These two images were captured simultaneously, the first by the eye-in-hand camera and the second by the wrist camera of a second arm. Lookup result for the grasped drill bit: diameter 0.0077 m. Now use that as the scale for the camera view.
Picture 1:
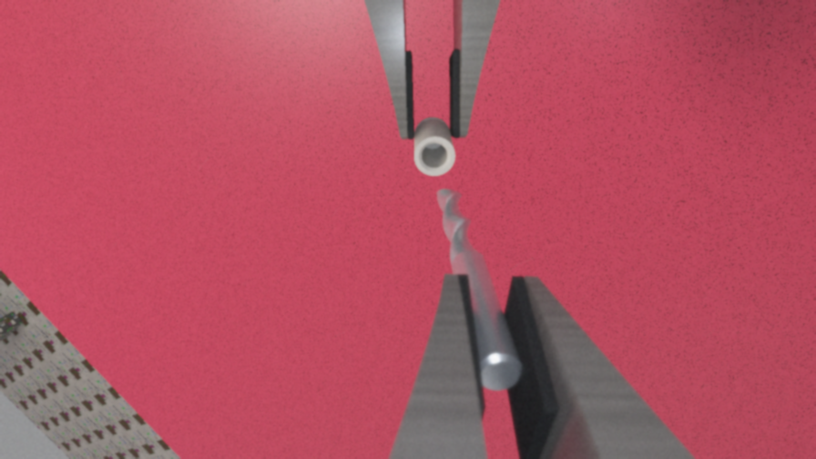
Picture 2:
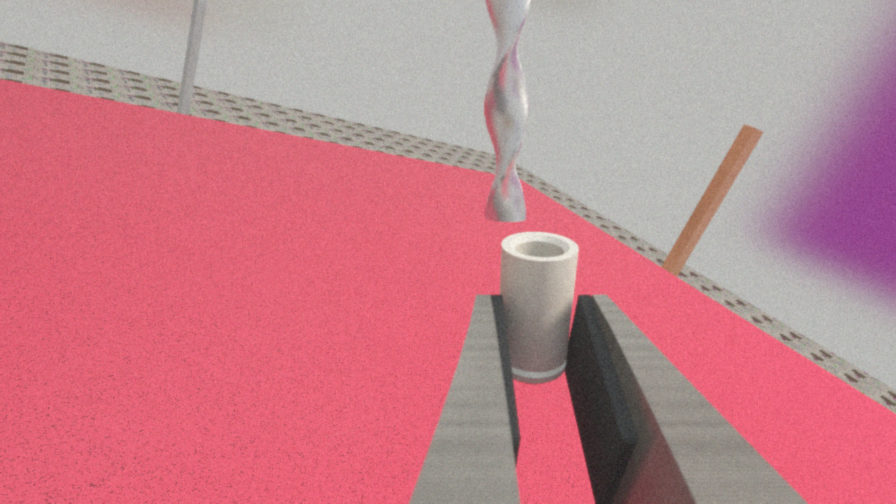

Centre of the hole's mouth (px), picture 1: (434,156)
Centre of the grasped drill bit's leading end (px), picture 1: (448,194)
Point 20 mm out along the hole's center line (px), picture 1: (437,182)
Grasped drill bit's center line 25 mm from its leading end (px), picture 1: (458,229)
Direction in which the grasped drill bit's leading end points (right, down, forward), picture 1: [-0.02, -0.43, 0.90]
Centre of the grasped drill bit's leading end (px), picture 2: (505,218)
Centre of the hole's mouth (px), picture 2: (539,245)
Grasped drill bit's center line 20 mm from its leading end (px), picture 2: (506,108)
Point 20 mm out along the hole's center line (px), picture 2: (549,120)
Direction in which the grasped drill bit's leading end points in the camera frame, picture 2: [0.04, 0.90, 0.42]
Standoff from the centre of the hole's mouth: 0.3 mm
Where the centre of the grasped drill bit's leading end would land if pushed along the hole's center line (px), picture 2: (505,219)
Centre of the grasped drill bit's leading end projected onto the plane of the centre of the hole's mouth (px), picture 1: (448,193)
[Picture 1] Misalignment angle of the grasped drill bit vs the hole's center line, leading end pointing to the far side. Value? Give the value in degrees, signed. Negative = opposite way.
2.0
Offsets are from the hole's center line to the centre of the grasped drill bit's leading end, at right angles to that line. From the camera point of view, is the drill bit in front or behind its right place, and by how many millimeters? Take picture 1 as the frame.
Behind, 12.9 mm
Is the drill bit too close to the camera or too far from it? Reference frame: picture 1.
Too far
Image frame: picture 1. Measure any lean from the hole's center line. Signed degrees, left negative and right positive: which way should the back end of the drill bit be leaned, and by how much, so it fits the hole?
-2.4°
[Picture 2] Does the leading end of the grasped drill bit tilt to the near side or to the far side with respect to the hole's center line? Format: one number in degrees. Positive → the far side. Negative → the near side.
2.6
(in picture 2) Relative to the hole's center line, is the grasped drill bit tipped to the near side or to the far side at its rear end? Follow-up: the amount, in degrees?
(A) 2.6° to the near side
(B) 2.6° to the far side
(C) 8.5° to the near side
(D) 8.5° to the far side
A
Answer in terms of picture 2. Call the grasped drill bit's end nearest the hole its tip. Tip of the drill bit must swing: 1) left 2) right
1
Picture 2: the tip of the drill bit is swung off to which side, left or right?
right
